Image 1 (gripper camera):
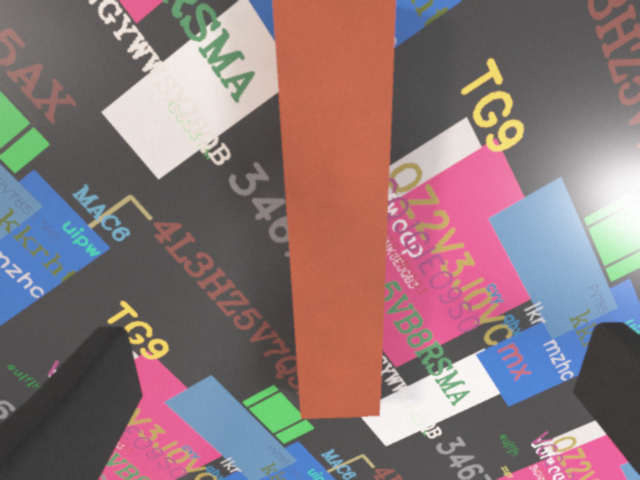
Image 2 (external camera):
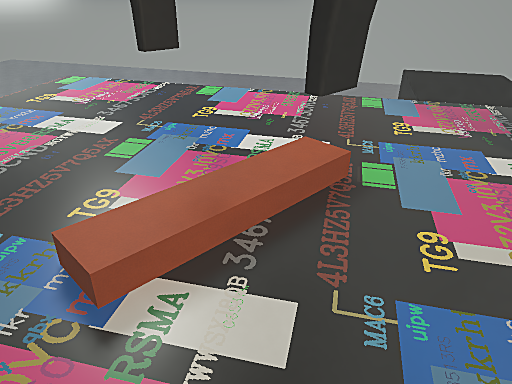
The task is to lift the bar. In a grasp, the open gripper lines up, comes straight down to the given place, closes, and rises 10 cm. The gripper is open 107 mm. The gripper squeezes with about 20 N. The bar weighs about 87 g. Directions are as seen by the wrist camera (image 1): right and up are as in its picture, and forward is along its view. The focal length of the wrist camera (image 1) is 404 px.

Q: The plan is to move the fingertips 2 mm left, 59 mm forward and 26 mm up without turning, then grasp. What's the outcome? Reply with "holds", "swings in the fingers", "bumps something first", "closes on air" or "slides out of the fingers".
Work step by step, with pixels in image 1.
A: Open fingertips: (199, 250) and (477, 248)
Their height above the table: 10 mm
Way in: clear.
The fingers overlap it by 6 mm from their tips.
Width at the pads: 35 mm
Once gripped, the pads press on it head-on.
Weight: about 87 g
Center of mass: (336, 244), 1 mm horizontally from the middle of where it's gripped
The pads can hold that.
Answer: holds
